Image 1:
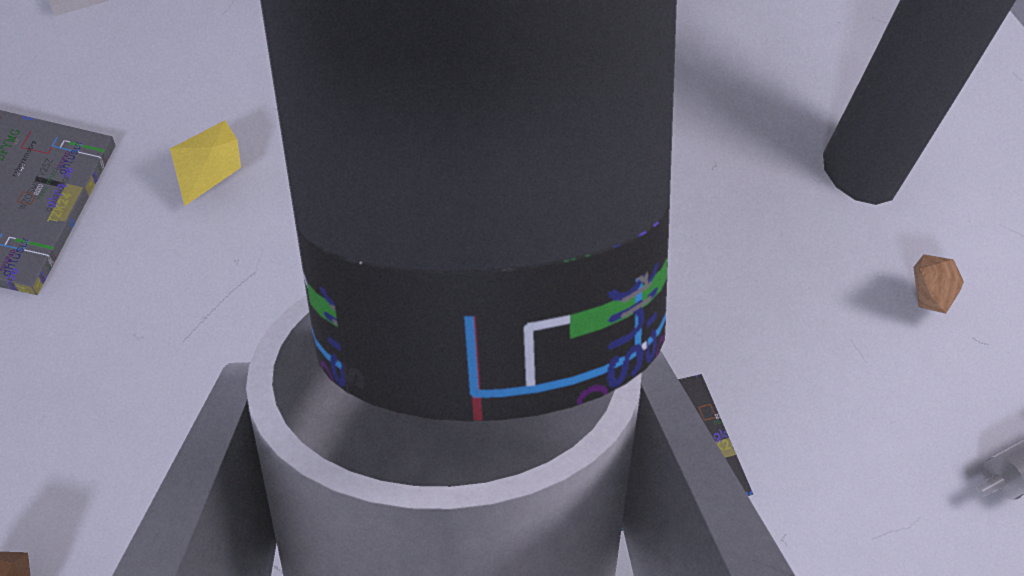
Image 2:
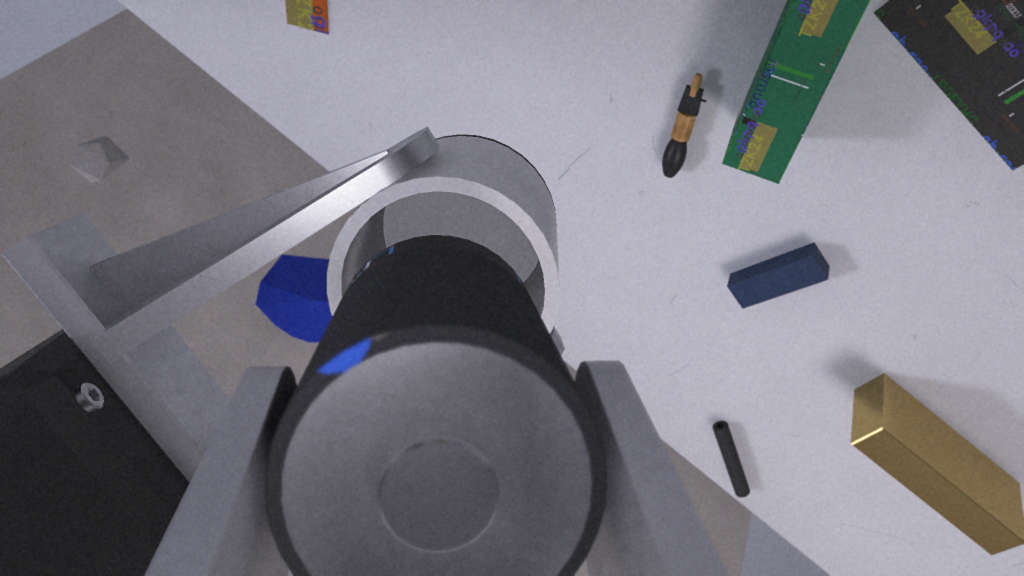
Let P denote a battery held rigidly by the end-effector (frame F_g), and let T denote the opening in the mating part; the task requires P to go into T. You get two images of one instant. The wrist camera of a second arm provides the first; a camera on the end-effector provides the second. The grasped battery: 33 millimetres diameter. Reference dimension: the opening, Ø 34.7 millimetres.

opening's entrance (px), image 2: (442, 291)
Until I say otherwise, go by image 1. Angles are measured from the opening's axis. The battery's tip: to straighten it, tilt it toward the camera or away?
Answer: Away, by 10°.
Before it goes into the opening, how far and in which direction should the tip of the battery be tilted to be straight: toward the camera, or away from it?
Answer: 10° away from the camera
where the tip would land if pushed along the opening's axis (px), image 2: (441, 320)
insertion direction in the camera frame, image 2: [0.04, -0.33, 0.94]
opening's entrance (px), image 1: (446, 358)
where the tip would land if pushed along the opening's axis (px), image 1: (490, 376)
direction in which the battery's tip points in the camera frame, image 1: [0.04, 0.91, 0.42]
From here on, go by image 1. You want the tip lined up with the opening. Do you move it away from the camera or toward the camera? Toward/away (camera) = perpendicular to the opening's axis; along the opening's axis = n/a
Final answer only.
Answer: away
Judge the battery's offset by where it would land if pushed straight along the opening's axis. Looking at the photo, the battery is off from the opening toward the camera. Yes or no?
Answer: Yes
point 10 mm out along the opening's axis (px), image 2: (435, 312)
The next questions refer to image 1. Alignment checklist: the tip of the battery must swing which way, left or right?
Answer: left
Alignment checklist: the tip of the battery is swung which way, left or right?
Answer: right
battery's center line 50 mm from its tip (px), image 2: (438, 448)
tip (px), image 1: (490, 328)
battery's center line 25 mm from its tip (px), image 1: (474, 62)
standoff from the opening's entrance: 6 mm
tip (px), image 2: (437, 333)
